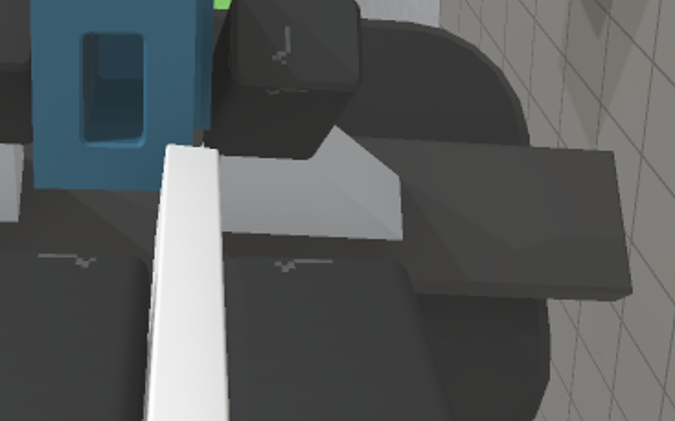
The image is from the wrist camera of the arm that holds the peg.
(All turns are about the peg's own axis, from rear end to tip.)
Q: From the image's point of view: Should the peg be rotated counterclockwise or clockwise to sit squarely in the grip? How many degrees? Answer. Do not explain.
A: 5° counterclockwise
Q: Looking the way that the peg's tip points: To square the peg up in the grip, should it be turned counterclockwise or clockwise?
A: counterclockwise
